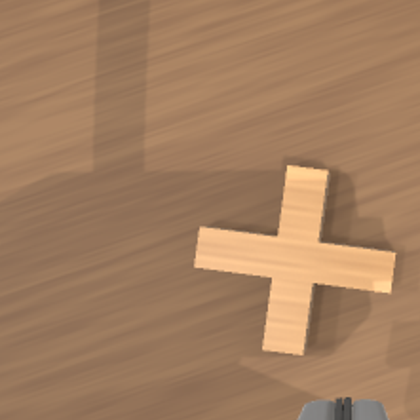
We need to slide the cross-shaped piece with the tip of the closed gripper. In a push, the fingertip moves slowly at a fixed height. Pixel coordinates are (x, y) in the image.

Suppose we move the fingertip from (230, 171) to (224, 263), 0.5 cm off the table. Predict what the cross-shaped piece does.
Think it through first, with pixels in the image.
In the image, it goes mostly down.
The center of mass is at (297, 259).
The push's line passes left of the center of mass.
Pushing down, left of the center of mass, turns it counterclockwise.
Answer: It slides, and turns counterclockwise by about 30° (seen from above).
